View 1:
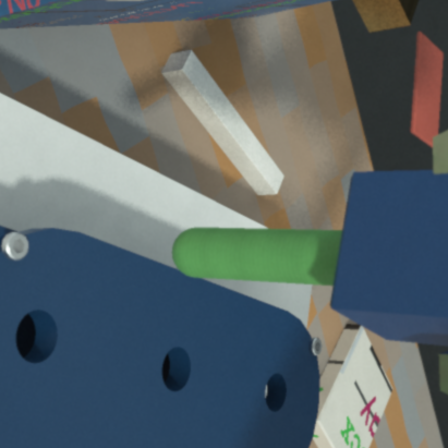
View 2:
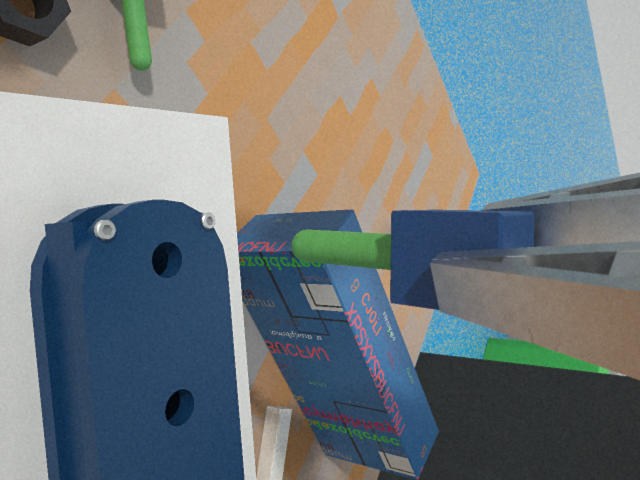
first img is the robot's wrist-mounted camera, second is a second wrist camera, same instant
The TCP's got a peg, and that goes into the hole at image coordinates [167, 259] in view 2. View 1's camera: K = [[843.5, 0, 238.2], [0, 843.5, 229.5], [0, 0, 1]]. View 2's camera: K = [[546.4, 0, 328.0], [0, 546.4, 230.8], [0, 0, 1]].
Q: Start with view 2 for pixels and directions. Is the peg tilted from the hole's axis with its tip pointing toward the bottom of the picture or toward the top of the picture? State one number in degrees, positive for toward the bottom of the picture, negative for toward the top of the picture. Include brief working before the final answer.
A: Tip at [295, 244]
30 mm back along its center line: [426, 254]
If it were straight, that would be at [428, 242]
The difference has a component of 11.7 px toward the bottom of the picture
At about 5.78 px/mm, that's 11.7 / 5.78 = 2.0 mm
Its back end leans asin(2.0 / 30) = 4° that way, so its tip points toward the top of the picture
Final answer: -4
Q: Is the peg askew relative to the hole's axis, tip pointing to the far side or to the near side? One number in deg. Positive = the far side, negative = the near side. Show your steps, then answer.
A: If it were straight, the peg would be seen about 50° from end-on
It's seen about 49° from end-on
Its back end leans 50 - 49 = 1° to the near side, so its tip points to the far side
Final answer: 1
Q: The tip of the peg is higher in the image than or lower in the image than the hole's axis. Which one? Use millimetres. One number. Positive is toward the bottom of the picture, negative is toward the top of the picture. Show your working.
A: Tip at [295, 244], hole at [167, 259]
Gap along the axis ≈ 26.1 mm
Pushed straight in, it lands at [209, 245]
Its miss has a component of 13.8 px toward the top of the picture
Scale that way ≈ 4.44 px/mm
Offset = 13.8 / 4.44 = 3.1 mm
Final answer: -3.1
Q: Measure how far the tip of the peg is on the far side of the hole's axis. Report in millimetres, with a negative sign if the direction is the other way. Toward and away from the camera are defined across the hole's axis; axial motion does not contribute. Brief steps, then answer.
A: View 2: tip at [295, 244], hole at [167, 259]
View 1: tip at [177, 251], hole at [37, 336]
Let g be the gap along the axis, d the offset away from view 2's camera, and s the offset downward in view 2
s ≈ -3.1 mm
In view 2 it looks 25.3 mm out along the axis: 0.6 g + 0.8 d + 0.02 s = 25.3
In view 1 it looks -12.4 mm across the axis (down is positive): -0.97 d + 0.23 s = -12.4
Solving: g = 26.2 mm, d = 12.0 mm
Final answer: 12.0
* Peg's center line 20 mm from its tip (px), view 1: [311, 257]
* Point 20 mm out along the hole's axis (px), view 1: [136, 343]
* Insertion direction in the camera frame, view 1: [-0.81, 0.03, 0.59]
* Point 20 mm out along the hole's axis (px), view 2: [232, 260]
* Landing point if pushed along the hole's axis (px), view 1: [44, 253]
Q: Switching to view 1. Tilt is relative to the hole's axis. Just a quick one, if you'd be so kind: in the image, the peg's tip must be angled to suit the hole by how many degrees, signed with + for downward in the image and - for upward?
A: +2°
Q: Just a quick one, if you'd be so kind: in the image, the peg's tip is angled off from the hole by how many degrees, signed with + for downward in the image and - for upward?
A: -2°
